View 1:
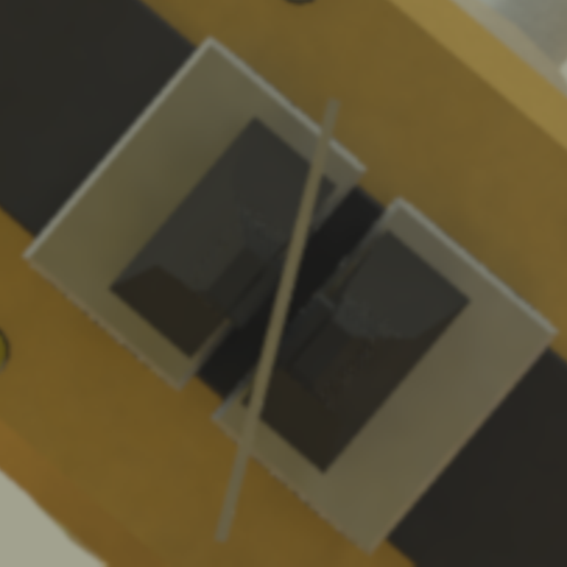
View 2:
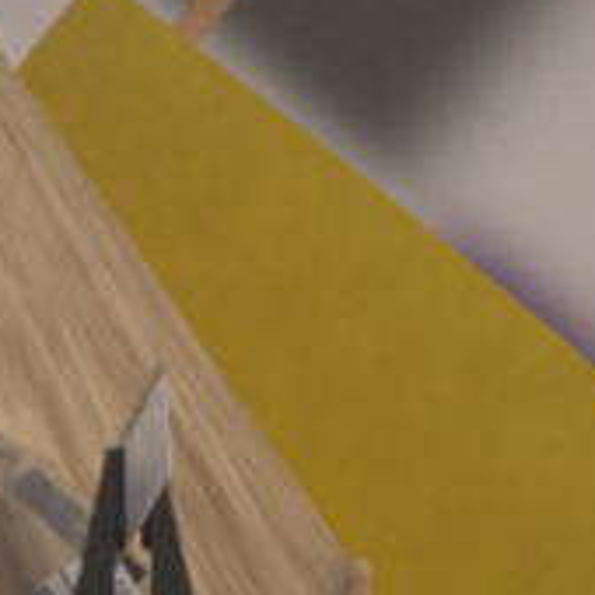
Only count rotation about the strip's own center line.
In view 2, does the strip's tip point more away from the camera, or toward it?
Away
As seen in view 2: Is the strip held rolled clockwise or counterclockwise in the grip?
Clockwise
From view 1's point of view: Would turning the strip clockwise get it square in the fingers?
Yes
